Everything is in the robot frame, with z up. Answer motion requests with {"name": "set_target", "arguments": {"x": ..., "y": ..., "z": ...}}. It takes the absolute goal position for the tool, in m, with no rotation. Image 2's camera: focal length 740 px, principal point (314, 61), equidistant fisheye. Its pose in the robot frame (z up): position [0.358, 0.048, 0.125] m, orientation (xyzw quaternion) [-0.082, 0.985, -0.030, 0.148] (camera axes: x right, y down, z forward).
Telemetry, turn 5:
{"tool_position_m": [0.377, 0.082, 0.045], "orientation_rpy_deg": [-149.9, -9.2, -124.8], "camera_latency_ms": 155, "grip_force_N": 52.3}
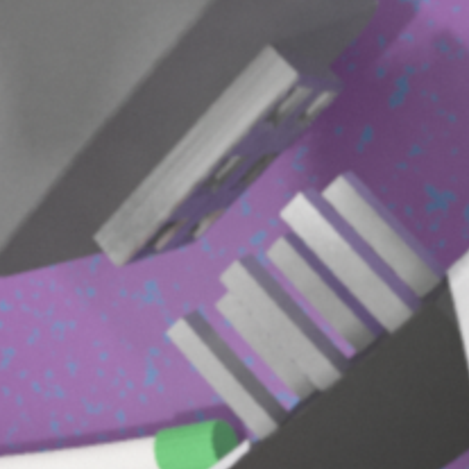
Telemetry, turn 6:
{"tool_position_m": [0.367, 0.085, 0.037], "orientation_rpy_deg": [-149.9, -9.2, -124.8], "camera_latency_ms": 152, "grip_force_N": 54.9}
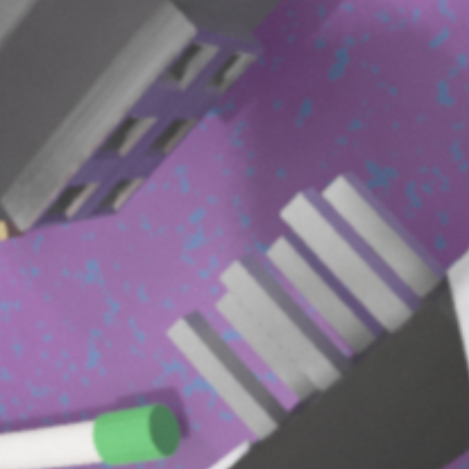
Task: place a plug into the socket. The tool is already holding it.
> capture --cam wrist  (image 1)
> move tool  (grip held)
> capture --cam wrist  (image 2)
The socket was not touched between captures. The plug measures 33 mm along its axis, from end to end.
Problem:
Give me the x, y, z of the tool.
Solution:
[0.367, 0.085, 0.037]
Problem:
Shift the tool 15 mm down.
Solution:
{"name": "set_target", "arguments": {"x": 0.367, "y": 0.085, "z": 0.022}}
